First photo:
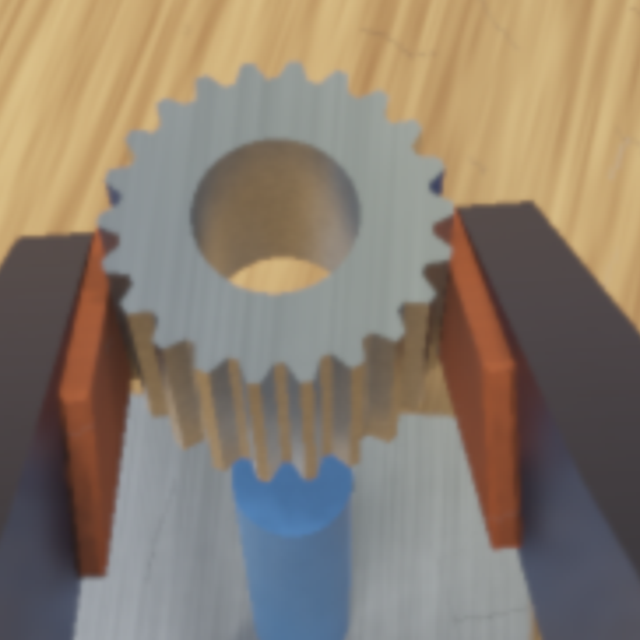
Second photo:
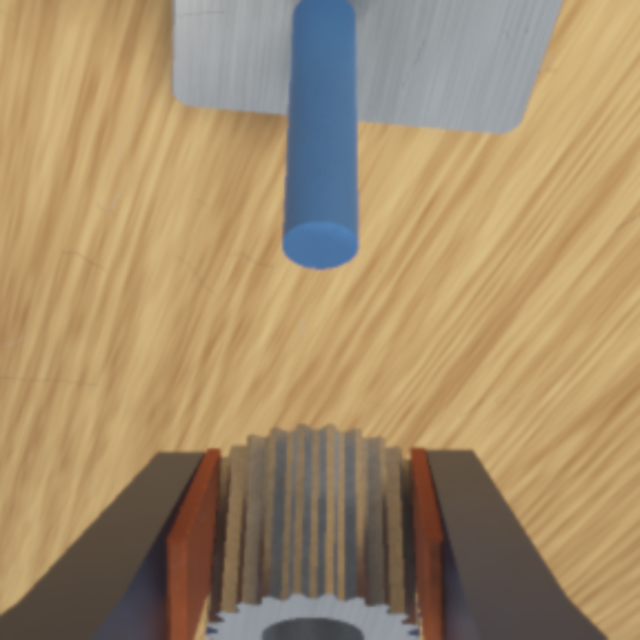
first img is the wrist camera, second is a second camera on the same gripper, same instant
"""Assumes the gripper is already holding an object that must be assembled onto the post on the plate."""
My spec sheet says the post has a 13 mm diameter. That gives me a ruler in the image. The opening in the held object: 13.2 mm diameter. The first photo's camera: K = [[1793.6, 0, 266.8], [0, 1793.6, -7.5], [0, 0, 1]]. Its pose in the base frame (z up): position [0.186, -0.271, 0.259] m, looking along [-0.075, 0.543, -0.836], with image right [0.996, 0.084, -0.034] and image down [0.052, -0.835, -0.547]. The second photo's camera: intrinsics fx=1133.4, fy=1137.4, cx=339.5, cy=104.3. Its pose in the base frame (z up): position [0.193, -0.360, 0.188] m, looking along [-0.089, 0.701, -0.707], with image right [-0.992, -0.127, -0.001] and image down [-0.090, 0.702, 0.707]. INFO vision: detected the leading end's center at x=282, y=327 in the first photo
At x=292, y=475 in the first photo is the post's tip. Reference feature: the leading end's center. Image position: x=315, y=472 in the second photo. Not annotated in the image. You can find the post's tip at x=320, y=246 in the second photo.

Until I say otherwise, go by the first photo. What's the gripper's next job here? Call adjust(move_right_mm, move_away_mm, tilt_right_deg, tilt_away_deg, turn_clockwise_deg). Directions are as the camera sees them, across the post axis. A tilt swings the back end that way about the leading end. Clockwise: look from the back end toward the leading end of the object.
adjust(-0.1, 0.0, 0, 0, 0)

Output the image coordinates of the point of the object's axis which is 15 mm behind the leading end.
x=278, y=254

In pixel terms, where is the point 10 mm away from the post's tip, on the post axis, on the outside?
x=289, y=444

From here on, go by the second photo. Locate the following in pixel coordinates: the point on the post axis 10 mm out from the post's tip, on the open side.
x=319, y=295

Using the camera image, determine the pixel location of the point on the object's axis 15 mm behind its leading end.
x=313, y=579

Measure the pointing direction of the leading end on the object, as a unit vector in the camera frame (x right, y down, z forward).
[0.00, -0.71, 0.71]

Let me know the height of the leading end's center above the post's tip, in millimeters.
40.4

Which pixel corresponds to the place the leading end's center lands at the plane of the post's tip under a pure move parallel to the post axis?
x=319, y=246

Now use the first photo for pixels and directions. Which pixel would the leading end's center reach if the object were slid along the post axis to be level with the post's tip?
x=293, y=475
